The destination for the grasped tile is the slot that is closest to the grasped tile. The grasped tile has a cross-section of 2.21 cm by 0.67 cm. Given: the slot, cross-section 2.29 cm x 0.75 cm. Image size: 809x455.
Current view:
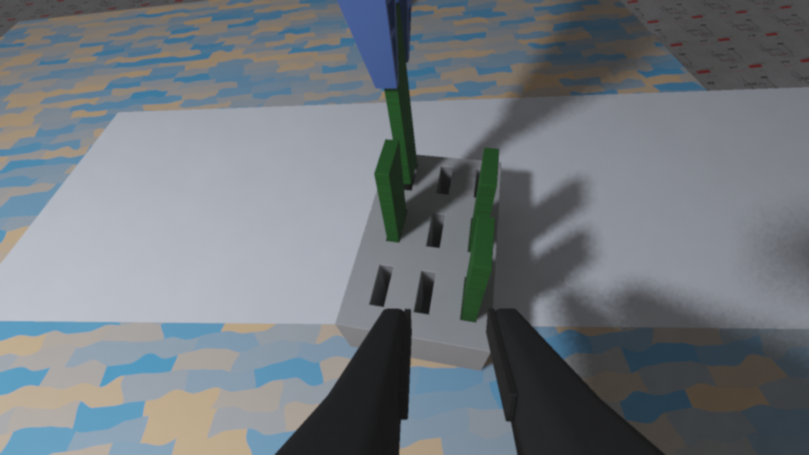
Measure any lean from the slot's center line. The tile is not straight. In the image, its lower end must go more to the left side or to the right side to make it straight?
left
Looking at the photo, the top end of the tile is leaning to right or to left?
left
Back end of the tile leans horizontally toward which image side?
Left
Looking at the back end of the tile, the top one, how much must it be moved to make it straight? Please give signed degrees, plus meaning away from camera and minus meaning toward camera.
-7°
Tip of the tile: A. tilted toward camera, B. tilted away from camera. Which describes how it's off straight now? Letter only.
A
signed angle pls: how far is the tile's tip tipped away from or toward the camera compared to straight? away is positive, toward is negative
-7°
